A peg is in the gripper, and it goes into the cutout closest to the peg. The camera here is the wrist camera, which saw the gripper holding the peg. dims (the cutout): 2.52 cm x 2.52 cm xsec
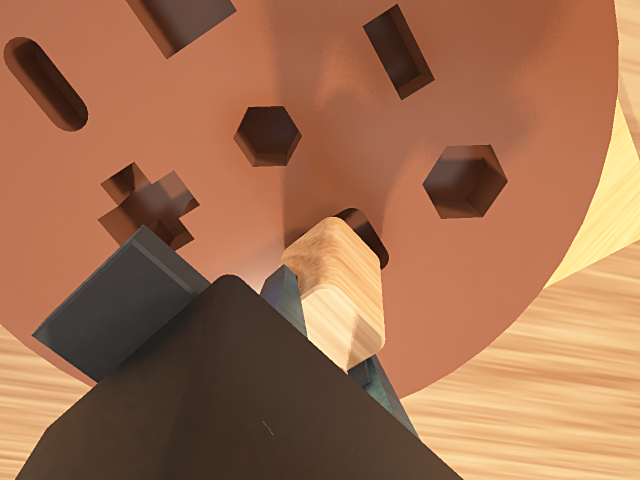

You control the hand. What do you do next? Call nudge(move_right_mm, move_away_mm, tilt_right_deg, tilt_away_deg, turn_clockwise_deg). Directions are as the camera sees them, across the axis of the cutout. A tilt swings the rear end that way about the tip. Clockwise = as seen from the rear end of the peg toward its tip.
nudge(4.3, 0.4, 7, -3, 11)
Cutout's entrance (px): [343, 252]
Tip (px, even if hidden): [330, 259]
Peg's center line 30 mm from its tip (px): [325, 315]
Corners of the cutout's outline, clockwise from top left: [290, 241], [357, 202], [394, 262], [329, 298]
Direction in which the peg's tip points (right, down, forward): [0.07, -0.46, 0.88]
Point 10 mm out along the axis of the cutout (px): [345, 265]
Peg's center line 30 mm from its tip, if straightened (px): [337, 308]
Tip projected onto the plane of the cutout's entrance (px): [329, 253]
